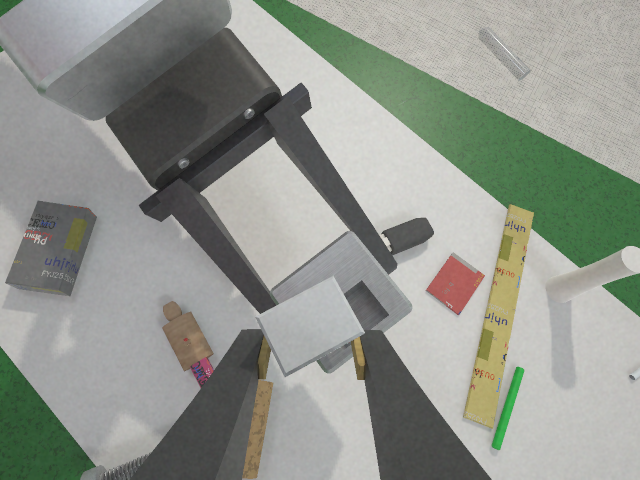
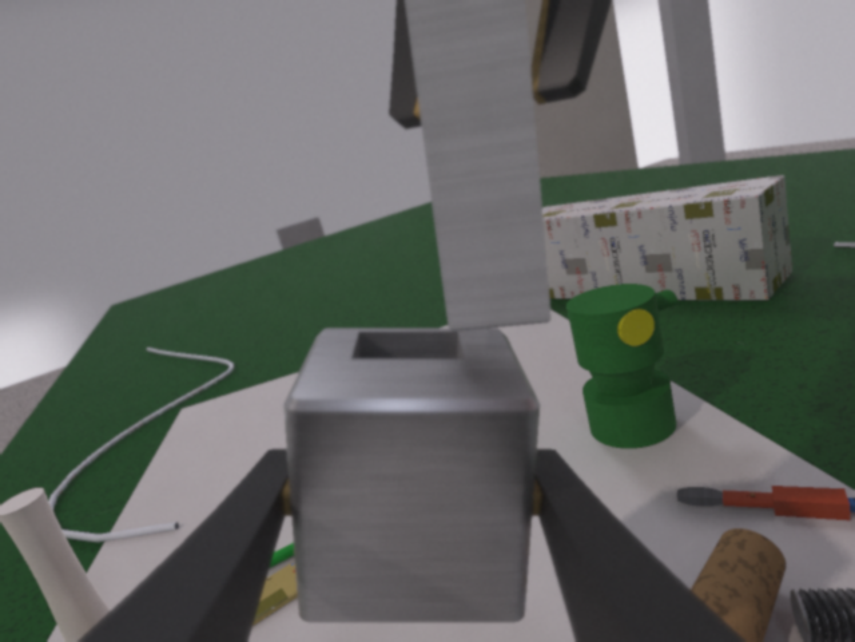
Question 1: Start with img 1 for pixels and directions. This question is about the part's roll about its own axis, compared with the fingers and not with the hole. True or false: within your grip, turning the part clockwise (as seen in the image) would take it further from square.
False
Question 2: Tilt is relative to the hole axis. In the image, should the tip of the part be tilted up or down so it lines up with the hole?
up
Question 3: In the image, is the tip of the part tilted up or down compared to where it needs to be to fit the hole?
down
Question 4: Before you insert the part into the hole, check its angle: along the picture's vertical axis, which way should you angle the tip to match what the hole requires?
Up
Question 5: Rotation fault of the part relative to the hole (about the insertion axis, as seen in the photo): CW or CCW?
CW
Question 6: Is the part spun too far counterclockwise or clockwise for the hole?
Clockwise
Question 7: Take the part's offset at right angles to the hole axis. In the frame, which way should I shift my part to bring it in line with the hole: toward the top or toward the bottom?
top
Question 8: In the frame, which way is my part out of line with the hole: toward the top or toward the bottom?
bottom
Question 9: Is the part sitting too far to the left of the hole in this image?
Yes
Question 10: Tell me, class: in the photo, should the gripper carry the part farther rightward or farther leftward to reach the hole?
It should carry it farther rightward.
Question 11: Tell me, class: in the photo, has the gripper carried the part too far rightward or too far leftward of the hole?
It has carried it too far leftward.
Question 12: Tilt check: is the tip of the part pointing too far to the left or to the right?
left
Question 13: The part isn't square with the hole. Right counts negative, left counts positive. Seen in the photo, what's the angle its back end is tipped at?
-7°
